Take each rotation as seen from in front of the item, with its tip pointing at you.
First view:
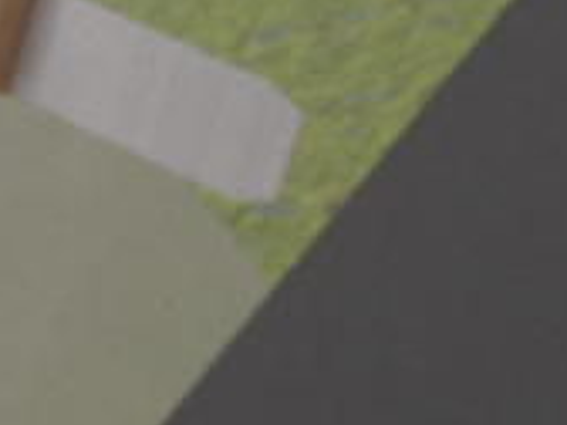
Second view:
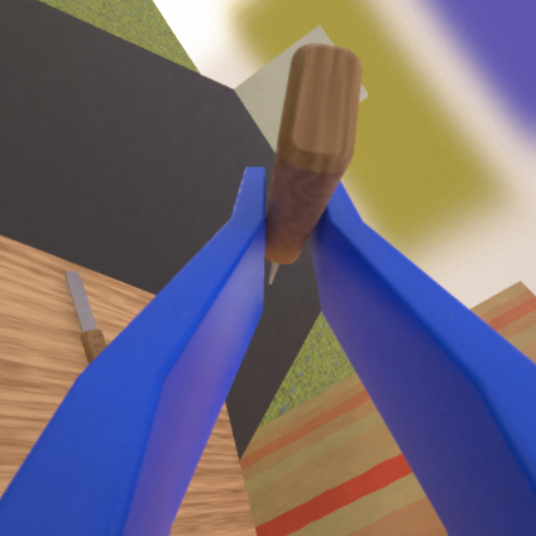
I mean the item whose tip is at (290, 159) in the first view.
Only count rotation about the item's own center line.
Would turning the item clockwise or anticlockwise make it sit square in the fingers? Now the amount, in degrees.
Clockwise, 9°
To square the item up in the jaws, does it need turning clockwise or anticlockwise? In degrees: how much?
Clockwise, 9°
